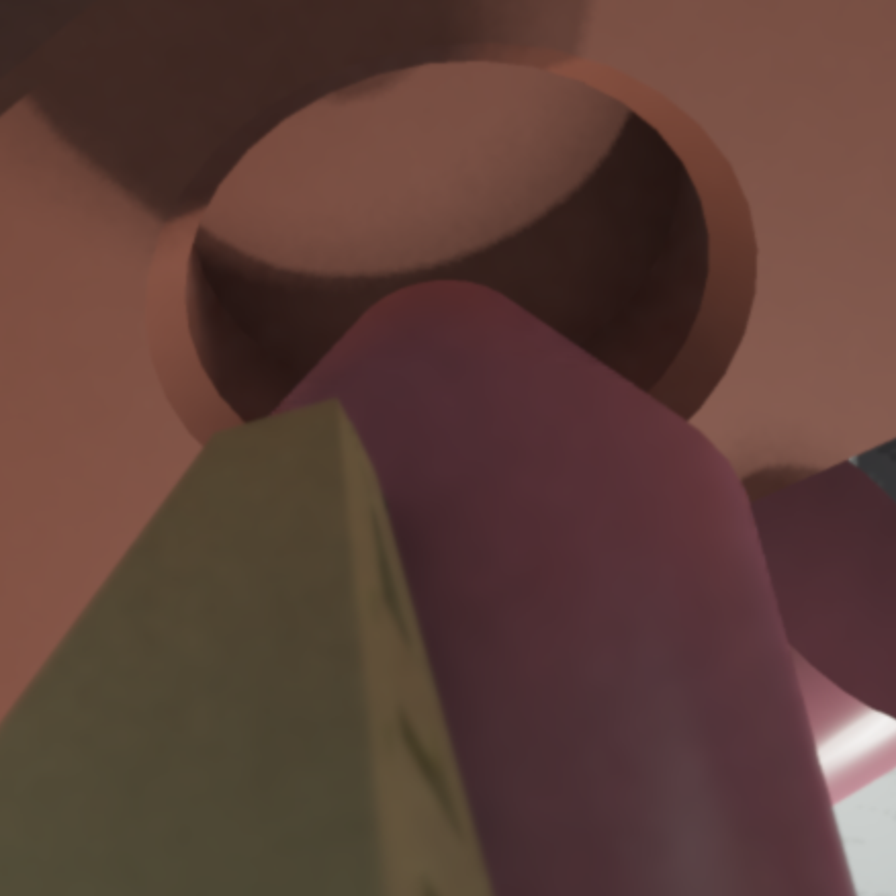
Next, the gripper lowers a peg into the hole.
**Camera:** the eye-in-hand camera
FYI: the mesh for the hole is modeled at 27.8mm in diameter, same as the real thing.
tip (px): (439,357)
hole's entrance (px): (446,327)
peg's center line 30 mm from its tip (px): (486,861)
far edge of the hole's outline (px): (467,505)
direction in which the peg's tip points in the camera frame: [0.01, -0.78, 0.63]
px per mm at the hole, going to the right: 19.1
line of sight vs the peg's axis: 41 deg
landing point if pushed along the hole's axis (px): (437,342)
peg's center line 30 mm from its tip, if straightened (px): (498,861)

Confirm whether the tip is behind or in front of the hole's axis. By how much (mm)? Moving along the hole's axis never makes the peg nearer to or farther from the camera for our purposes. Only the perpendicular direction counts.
behind, 0.9 mm

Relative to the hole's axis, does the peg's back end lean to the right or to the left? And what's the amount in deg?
left, 1 deg
